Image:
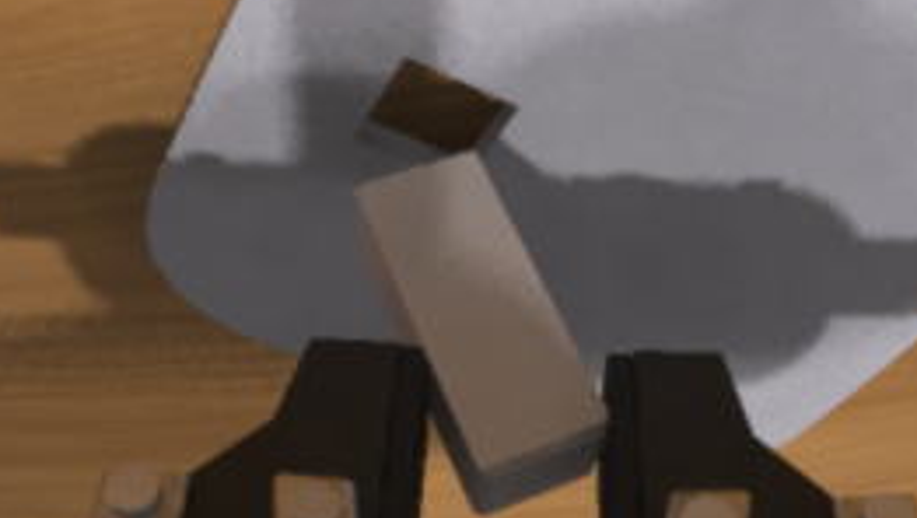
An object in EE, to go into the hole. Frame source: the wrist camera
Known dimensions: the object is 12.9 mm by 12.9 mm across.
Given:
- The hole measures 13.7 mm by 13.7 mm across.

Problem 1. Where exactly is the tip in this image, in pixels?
[413, 198]
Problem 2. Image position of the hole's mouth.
[434, 123]
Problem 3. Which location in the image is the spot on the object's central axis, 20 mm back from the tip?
[487, 358]
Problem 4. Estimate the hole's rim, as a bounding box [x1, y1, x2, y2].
[353, 56, 520, 185]
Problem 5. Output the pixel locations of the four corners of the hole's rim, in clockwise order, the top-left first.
[405, 56], [520, 107], [462, 185], [353, 139]
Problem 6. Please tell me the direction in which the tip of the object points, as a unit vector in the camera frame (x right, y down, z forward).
[-0.39, -0.73, 0.56]
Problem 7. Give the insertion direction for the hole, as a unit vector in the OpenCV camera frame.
[0.06, -0.63, 0.77]
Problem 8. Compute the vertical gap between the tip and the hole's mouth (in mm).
8.3 mm
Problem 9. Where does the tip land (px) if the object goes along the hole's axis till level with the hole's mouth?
[421, 145]
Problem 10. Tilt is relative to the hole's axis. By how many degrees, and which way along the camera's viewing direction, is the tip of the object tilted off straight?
9.1° toward the camera
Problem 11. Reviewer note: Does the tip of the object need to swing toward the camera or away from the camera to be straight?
The tip needs to swing 9.1° away from the camera.
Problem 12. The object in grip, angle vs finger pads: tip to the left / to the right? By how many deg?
left, 25.6°
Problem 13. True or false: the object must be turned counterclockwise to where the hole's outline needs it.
False
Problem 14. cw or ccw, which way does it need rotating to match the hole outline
cw
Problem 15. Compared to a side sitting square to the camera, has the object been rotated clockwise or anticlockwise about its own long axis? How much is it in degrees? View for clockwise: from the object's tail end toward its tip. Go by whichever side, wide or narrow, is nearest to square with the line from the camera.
clockwise, 12.8°
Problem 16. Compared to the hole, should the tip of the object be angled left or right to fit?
Right.
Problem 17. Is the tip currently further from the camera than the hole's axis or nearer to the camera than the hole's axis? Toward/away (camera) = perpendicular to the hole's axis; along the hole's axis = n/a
further
